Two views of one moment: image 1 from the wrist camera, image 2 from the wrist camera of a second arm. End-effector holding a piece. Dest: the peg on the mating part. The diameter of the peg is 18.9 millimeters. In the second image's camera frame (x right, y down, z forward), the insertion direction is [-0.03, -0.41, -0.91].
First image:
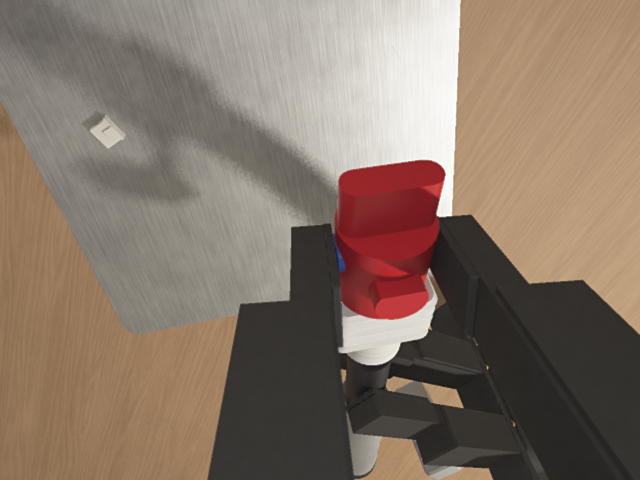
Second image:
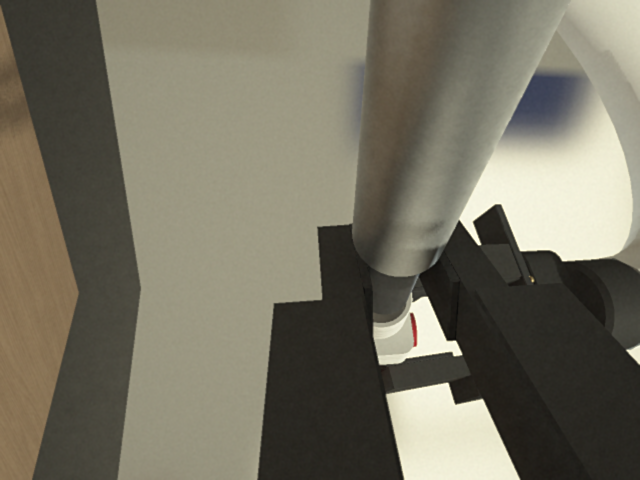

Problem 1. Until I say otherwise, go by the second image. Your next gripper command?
It's lined up and straight, so push it straight on.
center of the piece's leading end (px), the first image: (370, 337)
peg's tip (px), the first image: (369, 350)
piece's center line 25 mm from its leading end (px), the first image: (374, 303)
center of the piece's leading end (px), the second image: (380, 296)
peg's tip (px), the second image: (383, 288)
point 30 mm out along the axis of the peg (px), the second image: (376, 312)
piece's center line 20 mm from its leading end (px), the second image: (376, 311)
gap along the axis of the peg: 10.9 mm
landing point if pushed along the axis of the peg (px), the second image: (382, 287)
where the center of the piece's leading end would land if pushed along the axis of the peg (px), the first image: (368, 351)
